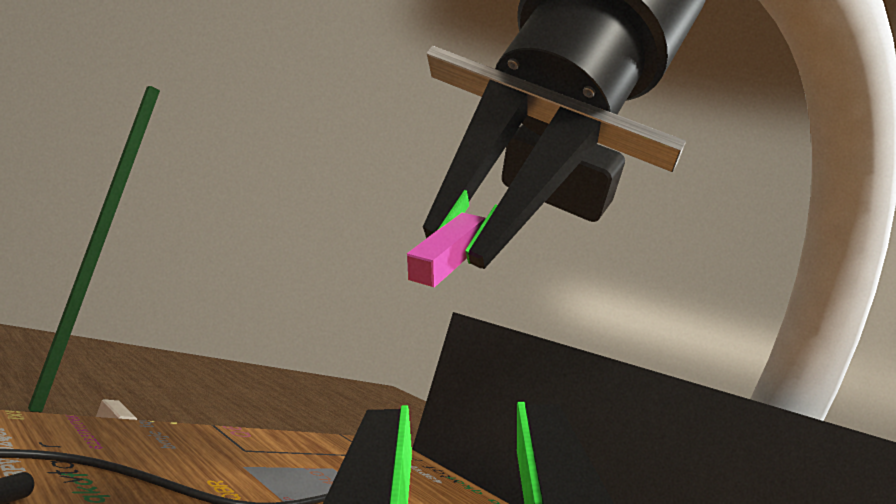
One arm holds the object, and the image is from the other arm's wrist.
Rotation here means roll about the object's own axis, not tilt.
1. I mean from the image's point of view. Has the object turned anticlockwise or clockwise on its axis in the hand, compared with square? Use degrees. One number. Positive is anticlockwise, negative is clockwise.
14
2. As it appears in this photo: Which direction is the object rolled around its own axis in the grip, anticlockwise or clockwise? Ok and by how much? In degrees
14° anticlockwise
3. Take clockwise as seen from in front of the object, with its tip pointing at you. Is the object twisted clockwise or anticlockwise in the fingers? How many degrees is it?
14° anticlockwise
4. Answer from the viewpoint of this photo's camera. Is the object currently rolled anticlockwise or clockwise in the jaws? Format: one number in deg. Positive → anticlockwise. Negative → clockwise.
14
